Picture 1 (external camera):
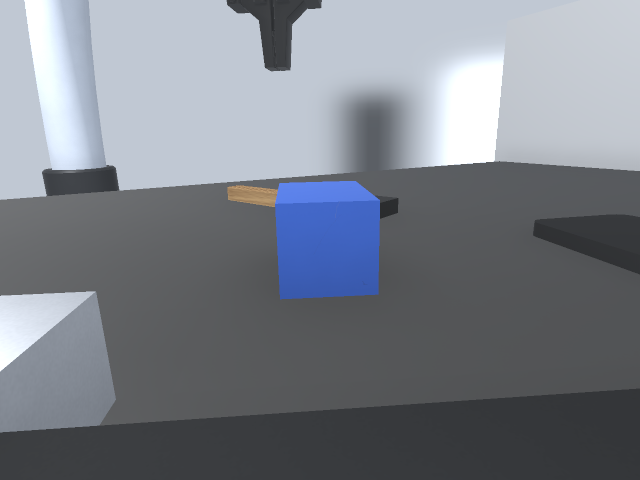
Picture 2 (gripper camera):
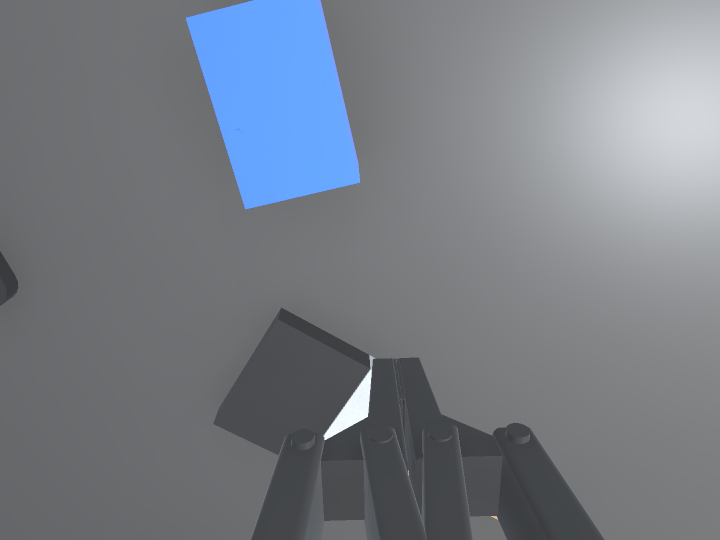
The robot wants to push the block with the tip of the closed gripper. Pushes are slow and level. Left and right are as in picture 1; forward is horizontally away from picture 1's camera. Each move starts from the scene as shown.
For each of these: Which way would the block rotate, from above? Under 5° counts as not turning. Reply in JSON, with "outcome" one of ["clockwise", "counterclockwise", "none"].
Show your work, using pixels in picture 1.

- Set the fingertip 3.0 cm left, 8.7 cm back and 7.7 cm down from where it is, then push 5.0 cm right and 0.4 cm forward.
Center of mass: [322, 231]
Path: [195, 238] to [315, 234]
Looking along the push, its line passes 1.4 cm right of the center of mass.
Pushing on the right turns it counterclockwise.
Answer: {"outcome": "counterclockwise"}

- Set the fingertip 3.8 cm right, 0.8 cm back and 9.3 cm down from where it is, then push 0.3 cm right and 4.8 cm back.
Center of mass: [322, 231]
Path: [346, 227] to [357, 250]
Looking along the push, its line passes 1.8 cm left of the center of mass.
Pushing on the left turns it clockwise.
Answer: {"outcome": "clockwise"}

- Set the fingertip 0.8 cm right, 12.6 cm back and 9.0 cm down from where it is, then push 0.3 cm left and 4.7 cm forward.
Center of mass: [322, 231]
Path: [277, 306] to [280, 261]
Looking along the push, its line passes 2.0 cm left of the center of mass.
Pushing on the left turns it clockwise.
Answer: {"outcome": "clockwise"}

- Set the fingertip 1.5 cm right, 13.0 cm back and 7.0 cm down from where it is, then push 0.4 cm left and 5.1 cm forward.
Center of mass: [322, 231]
Path: [296, 253] to [294, 218]
Looking along the push, its line passes 1.3 cm left of the center of mass.
Pushing on the left turns it clockwise.
Answer: {"outcome": "clockwise"}

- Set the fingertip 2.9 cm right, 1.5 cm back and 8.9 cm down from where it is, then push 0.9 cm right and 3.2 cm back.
Center of mass: [322, 231]
Path: [330, 224] to [350, 238]
Looking along the push, its line passes 2.0 cm left of the center of mass.
Pushing on the left turns it clockwise.
Answer: {"outcome": "clockwise"}
